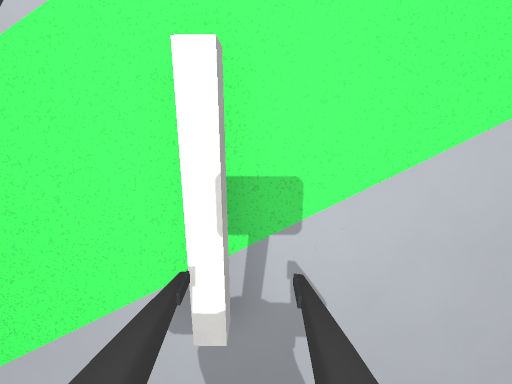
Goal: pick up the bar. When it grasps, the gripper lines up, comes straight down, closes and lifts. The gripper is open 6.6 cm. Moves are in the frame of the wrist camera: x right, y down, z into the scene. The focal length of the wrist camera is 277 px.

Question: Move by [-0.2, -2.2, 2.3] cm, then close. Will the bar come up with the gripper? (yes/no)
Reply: no
